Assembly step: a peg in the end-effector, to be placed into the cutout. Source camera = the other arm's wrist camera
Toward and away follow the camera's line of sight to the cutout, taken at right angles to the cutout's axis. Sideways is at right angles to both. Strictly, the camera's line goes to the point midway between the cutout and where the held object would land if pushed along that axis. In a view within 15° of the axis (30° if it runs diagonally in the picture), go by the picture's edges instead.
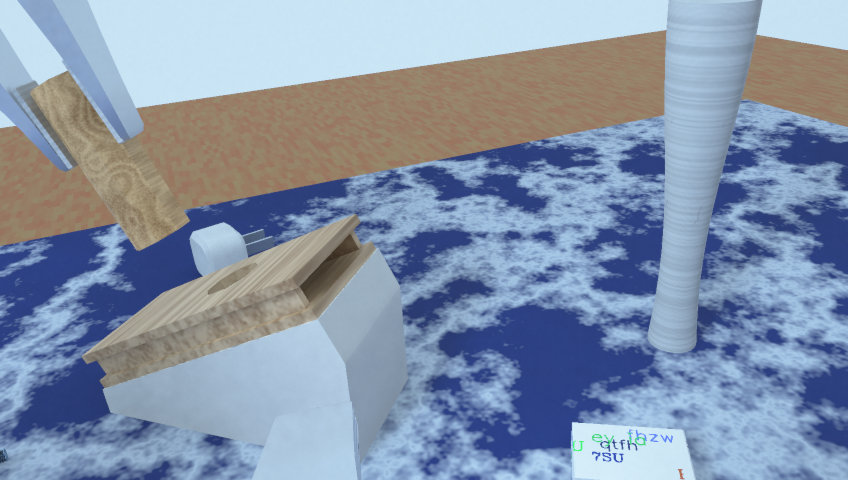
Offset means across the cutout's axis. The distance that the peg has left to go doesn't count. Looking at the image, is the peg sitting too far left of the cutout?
Yes
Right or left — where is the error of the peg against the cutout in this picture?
Left
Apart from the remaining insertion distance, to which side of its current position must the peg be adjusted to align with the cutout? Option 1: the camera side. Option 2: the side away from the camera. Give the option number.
2
